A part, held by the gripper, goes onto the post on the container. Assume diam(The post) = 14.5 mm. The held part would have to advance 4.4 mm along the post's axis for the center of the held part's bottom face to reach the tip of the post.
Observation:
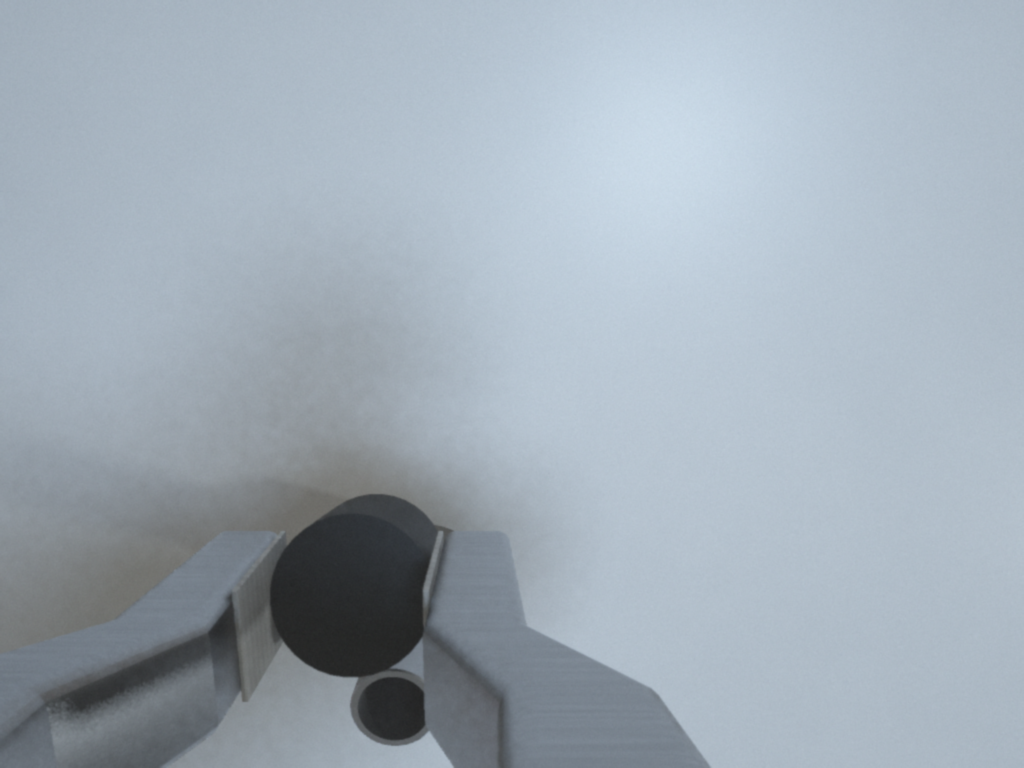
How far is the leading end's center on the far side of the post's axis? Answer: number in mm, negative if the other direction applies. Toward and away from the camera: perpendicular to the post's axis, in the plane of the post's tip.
-26.6
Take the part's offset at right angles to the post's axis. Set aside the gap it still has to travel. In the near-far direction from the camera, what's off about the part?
It's too near the camera.
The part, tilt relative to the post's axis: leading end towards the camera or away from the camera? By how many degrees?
away, 11 degrees
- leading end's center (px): [376, 561]
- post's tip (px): [393, 709]
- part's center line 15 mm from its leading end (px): [353, 593]
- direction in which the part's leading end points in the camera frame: [-0.01, 0.01, 1.00]
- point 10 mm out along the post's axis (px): [381, 755]
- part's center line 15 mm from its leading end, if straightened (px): [352, 616]
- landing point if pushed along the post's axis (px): [382, 548]
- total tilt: 12 degrees
